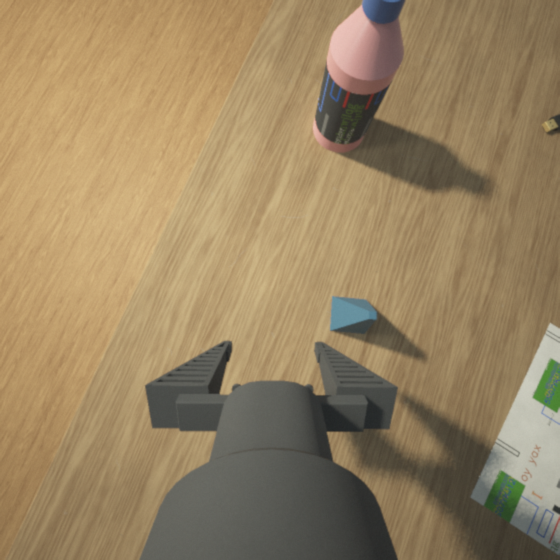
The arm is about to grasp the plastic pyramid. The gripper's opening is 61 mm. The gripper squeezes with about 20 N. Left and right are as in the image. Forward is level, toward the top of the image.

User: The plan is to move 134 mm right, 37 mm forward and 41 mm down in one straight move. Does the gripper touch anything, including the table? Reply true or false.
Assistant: true
